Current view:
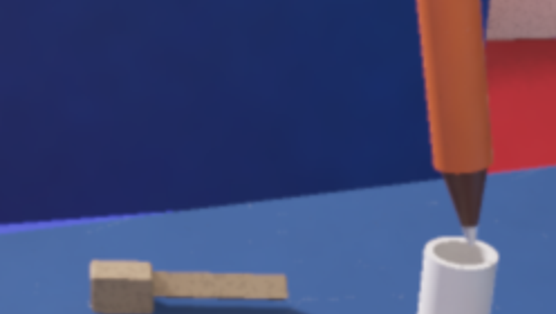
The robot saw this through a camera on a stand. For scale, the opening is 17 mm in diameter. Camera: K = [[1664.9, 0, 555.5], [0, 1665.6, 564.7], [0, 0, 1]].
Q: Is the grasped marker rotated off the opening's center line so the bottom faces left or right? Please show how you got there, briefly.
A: Bottom at (471, 245)
50 mm back along its center line: (455, 69)
If it were straight, that would be at (492, 73)
The difference has a component of 37.6 px left
At about 3.73 px/mm, that's 37.6 / 3.73 = 10.1 mm
Its top leans asin(10.1 / 50) = 12° that way, so its bottom points right
Answer: Right
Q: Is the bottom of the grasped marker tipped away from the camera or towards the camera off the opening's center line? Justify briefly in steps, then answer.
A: If it were straight, the grasped marker would be seen about 66° from end-on
It's seen about 69° from end-on
Its top leans 69 - 66 = 3° away from the camera, so its bottom points towards the camera
Answer: Towards
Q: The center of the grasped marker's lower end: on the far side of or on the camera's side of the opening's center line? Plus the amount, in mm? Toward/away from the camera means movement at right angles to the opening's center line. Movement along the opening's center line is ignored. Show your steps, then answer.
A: Bottom at (471, 245), opening at (461, 252)
Gap along the axis ≈ 3.1 mm
Pushed straight in, it lands at (470, 255)
Its miss has a component of 0.9 px towards the camera
Scale that way ≈ 1.45 px/mm
Offset = 0.9 / 1.45 = 0.6 mm
Answer: Camera's side, 0.6 mm
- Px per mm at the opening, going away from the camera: 1.4
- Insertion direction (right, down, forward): [-0.14, 0.82, 0.56]
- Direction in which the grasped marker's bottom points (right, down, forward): [0.06, 0.84, 0.53]
